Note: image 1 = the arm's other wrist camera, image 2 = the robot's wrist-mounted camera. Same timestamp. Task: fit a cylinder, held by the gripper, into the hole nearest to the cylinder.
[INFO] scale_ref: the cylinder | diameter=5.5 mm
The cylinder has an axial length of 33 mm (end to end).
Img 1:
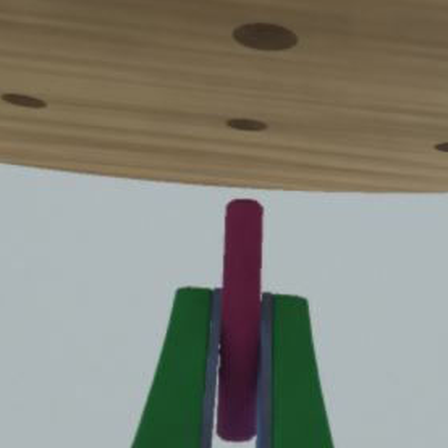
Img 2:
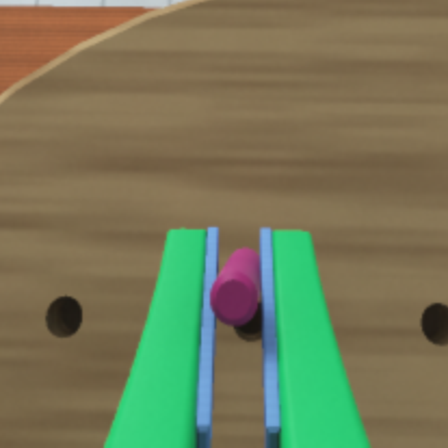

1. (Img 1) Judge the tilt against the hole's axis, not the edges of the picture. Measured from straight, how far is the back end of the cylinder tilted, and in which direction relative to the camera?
4°, toward the camera

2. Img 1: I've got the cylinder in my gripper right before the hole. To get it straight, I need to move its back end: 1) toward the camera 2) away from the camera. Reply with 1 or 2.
2

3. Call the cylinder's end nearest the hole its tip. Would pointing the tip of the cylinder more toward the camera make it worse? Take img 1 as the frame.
No

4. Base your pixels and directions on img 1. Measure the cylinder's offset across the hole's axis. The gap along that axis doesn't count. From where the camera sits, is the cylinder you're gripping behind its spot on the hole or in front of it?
Behind

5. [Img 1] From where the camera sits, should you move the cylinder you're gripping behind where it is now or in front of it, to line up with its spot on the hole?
In front

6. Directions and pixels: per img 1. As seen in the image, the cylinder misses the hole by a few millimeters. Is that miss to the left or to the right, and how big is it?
To the right, 1 mm

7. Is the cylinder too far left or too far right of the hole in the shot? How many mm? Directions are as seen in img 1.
Right, 1 mm

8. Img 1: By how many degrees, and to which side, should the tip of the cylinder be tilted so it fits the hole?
3° to the right
